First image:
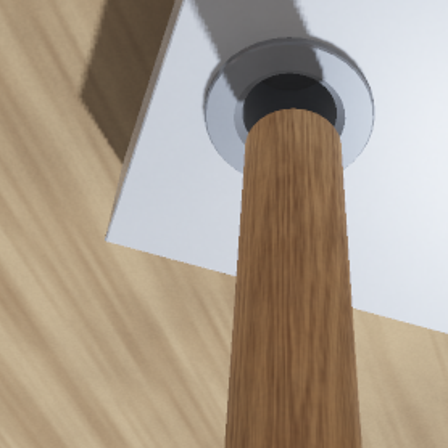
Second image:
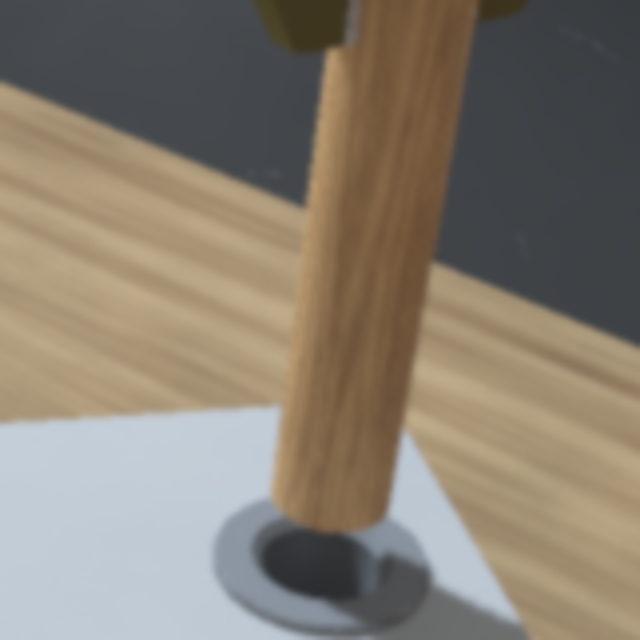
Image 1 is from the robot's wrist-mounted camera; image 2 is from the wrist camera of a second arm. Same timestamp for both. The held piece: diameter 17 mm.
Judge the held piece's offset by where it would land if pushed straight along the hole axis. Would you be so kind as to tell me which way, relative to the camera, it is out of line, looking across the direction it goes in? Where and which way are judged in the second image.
Toward the camera

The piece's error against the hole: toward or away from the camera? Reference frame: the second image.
Toward
